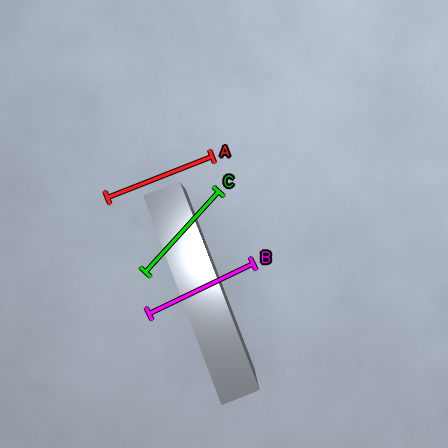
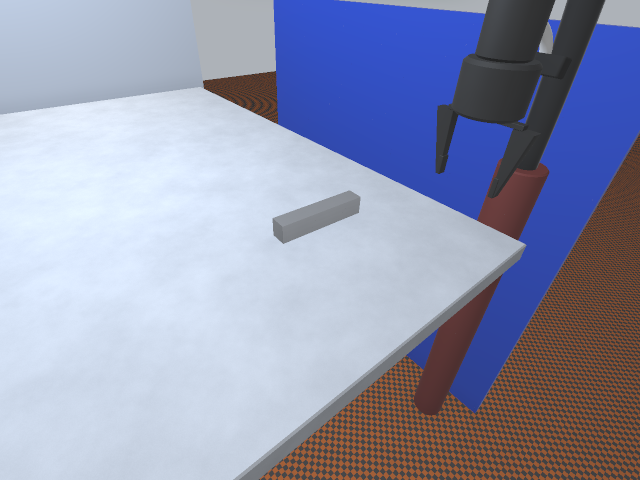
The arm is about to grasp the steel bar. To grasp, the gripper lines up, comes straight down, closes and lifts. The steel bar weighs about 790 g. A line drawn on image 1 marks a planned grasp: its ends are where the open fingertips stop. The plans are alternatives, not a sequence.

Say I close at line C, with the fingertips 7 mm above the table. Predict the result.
It swings in the fingers, since they grip too far from its center of mass.

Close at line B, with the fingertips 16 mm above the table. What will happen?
It's held firmly, and lifts cleanly.
